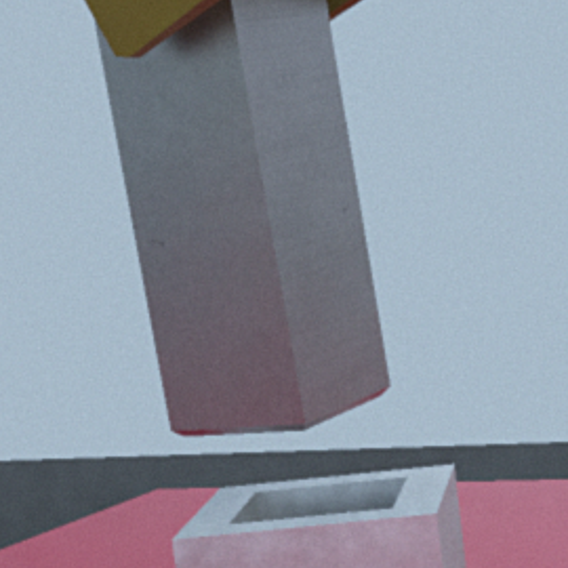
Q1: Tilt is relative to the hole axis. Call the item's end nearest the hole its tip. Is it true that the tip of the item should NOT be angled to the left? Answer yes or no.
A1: no
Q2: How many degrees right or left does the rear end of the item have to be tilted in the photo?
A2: 3° right.
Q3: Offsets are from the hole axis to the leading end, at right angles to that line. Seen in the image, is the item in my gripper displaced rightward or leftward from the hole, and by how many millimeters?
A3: Leftward, 3.3 mm
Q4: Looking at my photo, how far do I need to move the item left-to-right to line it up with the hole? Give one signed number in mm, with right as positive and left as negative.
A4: +3.3 mm
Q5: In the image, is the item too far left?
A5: Yes
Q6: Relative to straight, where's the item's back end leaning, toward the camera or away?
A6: It's leaning toward the camera.
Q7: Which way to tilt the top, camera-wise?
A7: Away from the camera.
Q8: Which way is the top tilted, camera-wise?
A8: Toward the camera.
